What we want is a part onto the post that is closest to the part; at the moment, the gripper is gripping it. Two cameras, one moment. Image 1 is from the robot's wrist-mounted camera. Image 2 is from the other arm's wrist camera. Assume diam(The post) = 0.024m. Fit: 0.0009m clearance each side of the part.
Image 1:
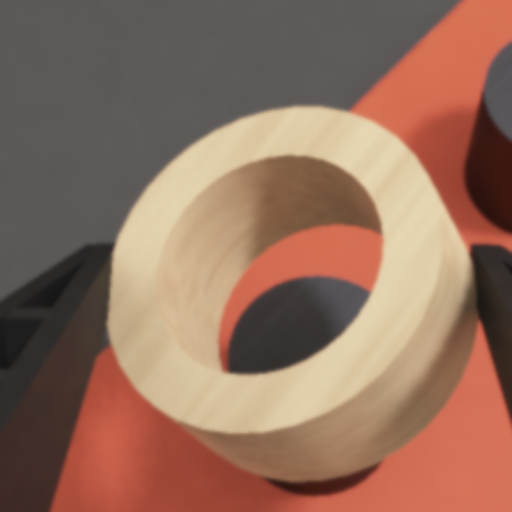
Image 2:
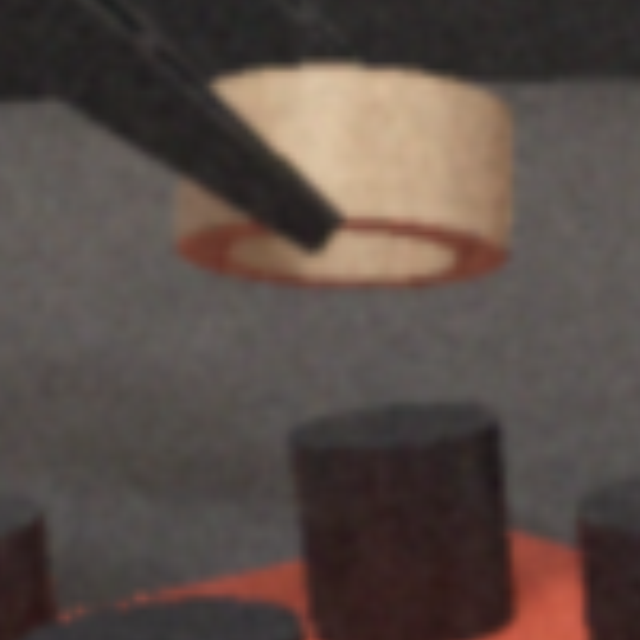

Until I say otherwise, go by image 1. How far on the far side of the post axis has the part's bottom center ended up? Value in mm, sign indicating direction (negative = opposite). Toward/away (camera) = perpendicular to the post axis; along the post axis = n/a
-4.2
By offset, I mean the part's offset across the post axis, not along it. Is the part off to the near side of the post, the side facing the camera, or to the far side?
near
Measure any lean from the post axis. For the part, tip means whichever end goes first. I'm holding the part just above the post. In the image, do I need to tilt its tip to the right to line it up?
No
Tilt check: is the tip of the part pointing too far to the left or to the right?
right
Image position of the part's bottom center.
x=319, y=323
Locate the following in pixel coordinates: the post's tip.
x=317, y=356
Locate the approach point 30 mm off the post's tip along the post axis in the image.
x=322, y=248
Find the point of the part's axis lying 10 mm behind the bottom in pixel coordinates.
x=288, y=286
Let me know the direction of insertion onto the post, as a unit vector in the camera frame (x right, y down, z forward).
[0.00, 0.45, 0.89]
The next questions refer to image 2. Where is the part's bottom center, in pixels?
x=342, y=256
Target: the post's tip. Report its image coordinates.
x=394, y=424
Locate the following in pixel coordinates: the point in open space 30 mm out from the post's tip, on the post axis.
x=367, y=161
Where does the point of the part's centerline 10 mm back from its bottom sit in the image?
x=344, y=170
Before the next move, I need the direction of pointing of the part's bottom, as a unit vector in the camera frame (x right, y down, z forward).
[-0.04, 0.97, -0.23]
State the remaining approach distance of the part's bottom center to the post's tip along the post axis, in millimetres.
19.4 mm
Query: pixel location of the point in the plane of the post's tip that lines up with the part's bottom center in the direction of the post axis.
x=359, y=425
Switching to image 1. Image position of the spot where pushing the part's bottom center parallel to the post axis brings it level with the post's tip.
x=316, y=385
